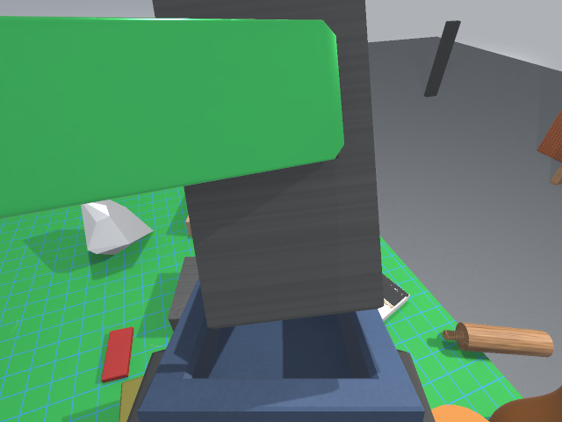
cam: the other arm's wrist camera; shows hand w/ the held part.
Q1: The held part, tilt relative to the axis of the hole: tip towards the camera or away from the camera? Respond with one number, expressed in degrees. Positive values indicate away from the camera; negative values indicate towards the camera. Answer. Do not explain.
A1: -10
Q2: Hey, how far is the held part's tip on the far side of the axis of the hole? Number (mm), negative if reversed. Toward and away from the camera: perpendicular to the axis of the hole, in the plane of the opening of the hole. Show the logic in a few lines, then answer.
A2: Tip at [291, 285], hole at [281, 314]
Gap along the axis ≈ 7.4 mm
Pushed straight in, it lands at [290, 316]
Its miss has a component of 1.7 px towards the camera
Scale that way ≈ 3.24 px/mm
Offset = 1.7 / 3.24 = 0.5 mm
Answer: -0.5
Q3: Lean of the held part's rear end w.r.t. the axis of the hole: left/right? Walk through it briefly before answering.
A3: Tip at [291, 285]
30 mm back along its center line: [272, 127]
If it were straight, that would be at [293, 125]
The difference has a component of 20.8 px left
At about 5.89 px/mm, that's 20.8 / 5.89 = 3.5 mm
Its rear end leans asin(3.5 / 30) = 7° that way, so its tip points right
Answer: Left
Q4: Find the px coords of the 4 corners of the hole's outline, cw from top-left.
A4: [222, 276], [339, 276], [371, 373], [190, 373]
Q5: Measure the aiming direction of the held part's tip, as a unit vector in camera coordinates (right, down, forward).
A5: [0.11, 0.98, 0.17]
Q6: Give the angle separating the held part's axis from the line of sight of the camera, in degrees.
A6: 67 degrees
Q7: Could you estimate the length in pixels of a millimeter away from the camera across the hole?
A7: 3.2
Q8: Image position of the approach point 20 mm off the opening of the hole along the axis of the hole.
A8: [281, 223]
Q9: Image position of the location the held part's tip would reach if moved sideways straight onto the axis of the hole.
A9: [281, 283]
